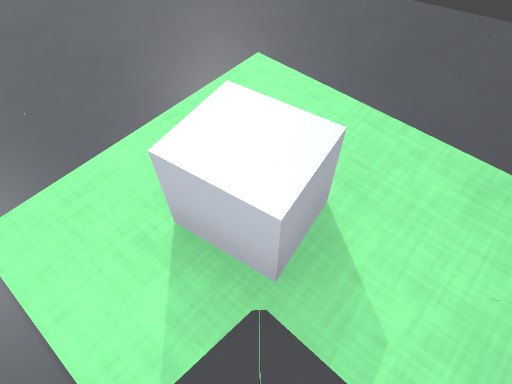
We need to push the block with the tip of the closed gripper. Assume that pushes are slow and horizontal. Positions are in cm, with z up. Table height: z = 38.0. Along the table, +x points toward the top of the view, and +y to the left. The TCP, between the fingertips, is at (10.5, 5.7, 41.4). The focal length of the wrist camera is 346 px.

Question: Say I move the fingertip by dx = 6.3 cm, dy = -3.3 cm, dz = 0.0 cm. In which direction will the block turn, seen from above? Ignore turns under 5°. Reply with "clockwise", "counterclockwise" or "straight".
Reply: straight

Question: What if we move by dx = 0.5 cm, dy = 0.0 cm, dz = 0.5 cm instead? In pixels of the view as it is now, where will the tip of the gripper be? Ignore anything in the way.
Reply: (259, 308)
